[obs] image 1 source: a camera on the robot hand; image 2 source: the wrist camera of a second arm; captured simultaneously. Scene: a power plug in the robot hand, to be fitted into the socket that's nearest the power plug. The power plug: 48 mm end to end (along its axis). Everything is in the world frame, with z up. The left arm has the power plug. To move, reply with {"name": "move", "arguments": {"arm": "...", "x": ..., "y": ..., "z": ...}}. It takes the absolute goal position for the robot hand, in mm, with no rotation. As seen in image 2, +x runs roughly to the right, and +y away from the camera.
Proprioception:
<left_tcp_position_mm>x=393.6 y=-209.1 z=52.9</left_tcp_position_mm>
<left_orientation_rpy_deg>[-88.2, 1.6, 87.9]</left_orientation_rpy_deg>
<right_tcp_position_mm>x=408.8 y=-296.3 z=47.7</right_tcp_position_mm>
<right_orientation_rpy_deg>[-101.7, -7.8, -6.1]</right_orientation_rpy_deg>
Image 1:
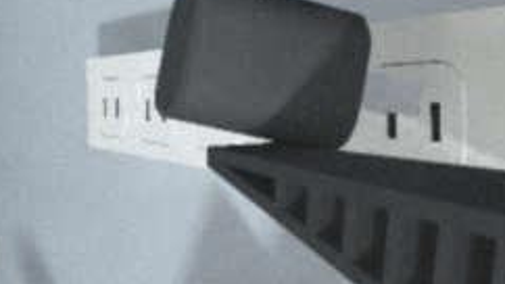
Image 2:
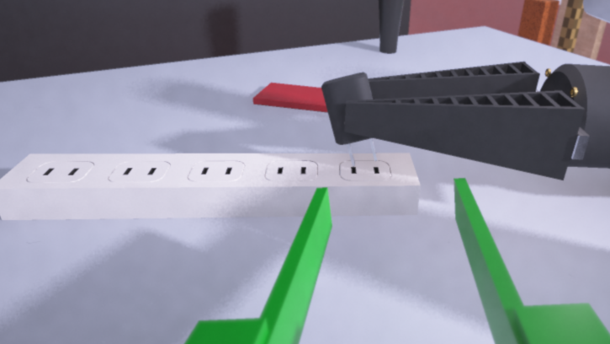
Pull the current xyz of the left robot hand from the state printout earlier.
x=393.6 y=-209.1 z=52.9
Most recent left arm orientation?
[-88.2, 1.6, 87.9]
